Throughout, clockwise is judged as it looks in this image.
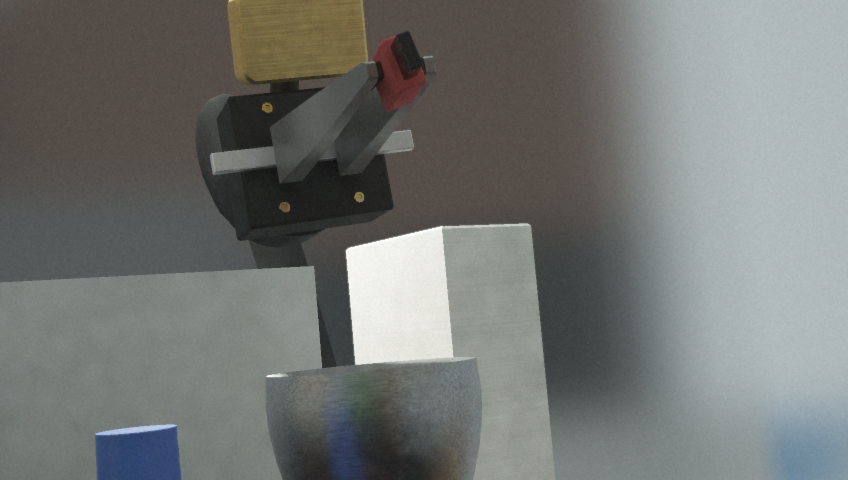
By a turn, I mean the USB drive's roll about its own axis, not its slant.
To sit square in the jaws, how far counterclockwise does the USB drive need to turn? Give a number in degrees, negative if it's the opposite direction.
-12
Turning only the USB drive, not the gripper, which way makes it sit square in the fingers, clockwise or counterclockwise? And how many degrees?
clockwise, 12°
